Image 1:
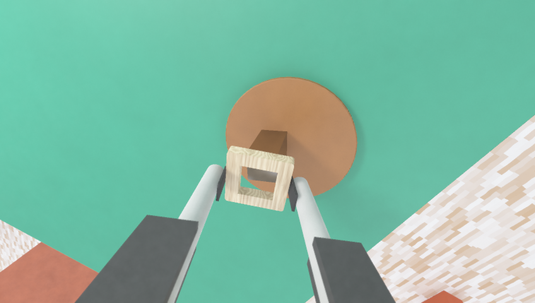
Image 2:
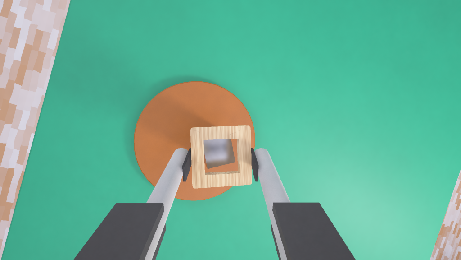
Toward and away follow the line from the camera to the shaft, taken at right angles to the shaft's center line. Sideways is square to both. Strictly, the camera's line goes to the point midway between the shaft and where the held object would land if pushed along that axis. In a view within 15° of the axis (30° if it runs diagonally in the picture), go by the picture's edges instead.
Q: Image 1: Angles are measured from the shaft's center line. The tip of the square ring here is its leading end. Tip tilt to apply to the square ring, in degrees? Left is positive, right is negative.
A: -7°
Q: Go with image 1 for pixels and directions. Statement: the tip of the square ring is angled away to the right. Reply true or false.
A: false
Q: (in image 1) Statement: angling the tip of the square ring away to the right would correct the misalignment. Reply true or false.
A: true
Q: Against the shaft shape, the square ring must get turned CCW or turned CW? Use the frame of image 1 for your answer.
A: CCW
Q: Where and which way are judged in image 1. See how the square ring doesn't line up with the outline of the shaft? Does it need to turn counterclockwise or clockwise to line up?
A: counterclockwise
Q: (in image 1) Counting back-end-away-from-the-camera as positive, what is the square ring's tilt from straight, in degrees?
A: 3 degrees
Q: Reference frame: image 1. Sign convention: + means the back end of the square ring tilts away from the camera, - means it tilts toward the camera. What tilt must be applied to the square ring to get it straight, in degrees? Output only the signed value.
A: -3
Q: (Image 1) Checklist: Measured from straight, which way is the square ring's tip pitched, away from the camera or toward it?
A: The tip is pitched 3° toward the camera.
